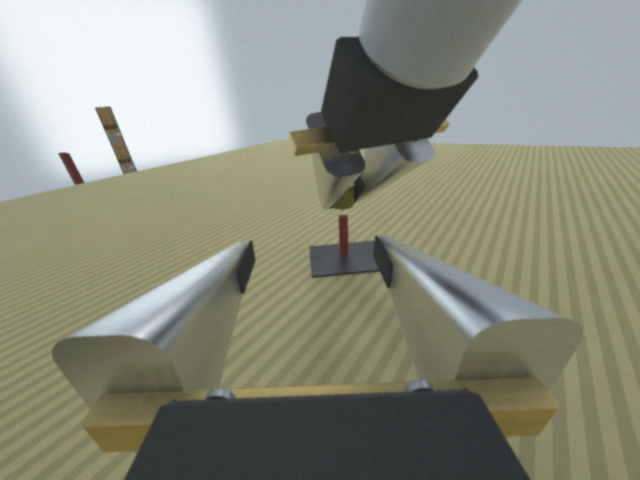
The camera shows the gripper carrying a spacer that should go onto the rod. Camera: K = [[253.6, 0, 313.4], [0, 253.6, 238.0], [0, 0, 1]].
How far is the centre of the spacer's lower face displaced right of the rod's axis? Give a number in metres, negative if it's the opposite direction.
-0.001
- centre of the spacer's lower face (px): (341,205)
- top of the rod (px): (343,216)
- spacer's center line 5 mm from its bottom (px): (341,199)
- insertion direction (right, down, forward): [0.08, 0.88, 0.47]
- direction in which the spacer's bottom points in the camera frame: [0.05, 0.89, 0.46]
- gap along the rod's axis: 0.009 m
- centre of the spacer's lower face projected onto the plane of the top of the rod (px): (342,217)
